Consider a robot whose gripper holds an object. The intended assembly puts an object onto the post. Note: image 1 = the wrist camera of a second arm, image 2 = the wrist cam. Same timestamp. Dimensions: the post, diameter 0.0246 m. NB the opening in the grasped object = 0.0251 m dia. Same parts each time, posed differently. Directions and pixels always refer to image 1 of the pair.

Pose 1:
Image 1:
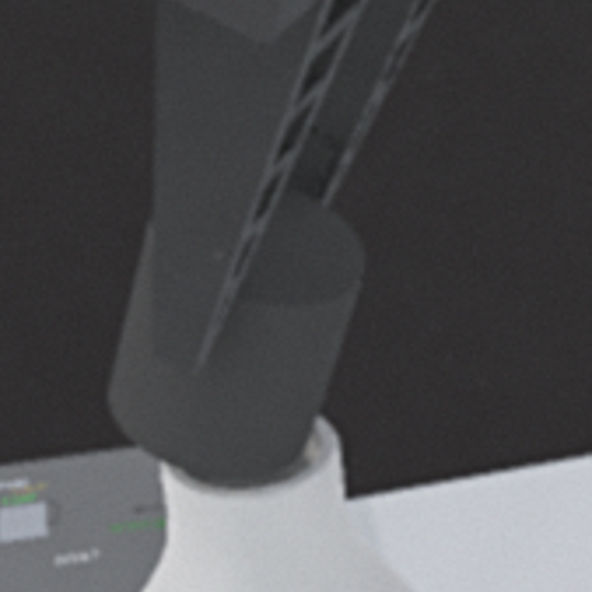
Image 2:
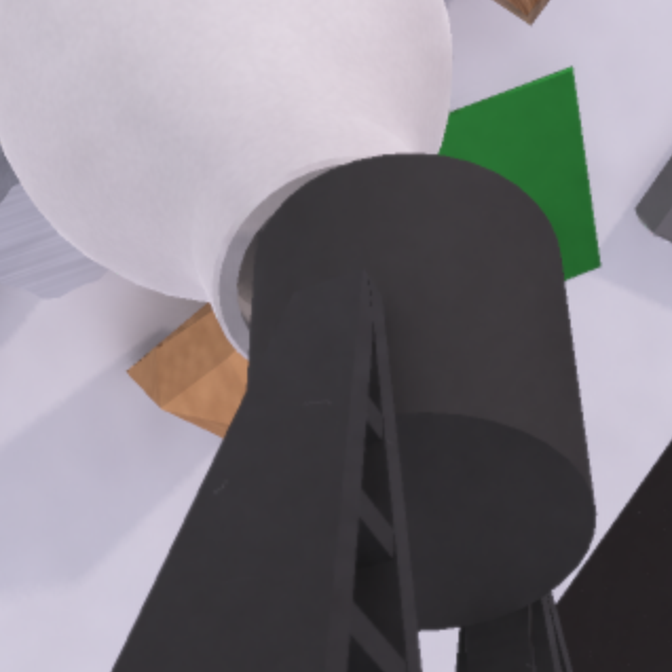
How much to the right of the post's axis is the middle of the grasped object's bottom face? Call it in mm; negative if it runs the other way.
-4.6
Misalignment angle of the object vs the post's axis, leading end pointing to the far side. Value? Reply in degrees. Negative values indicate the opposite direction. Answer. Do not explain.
9

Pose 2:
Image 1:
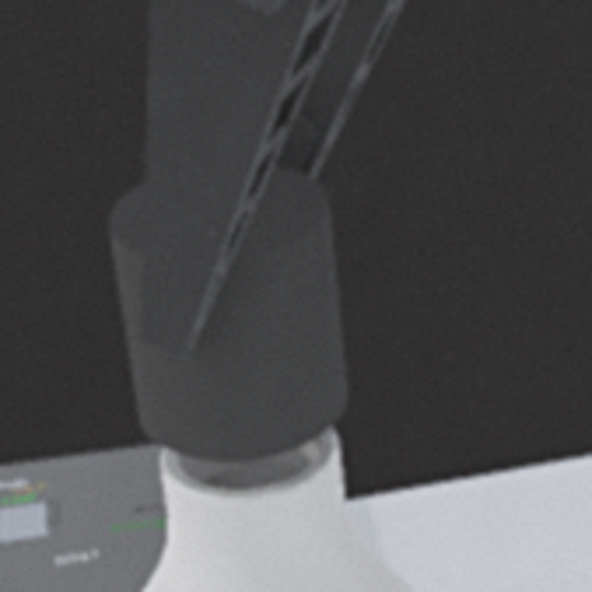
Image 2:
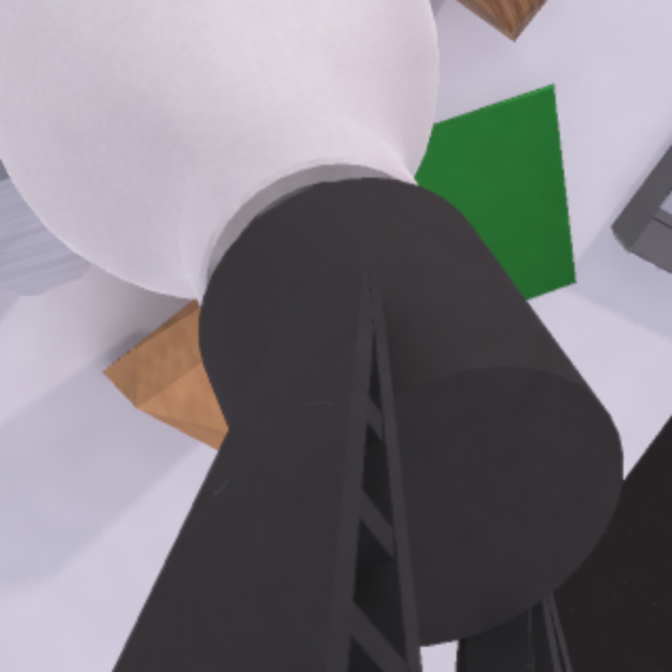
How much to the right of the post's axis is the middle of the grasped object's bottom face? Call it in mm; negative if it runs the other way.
0.0
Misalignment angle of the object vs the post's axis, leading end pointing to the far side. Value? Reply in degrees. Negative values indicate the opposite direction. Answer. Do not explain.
0
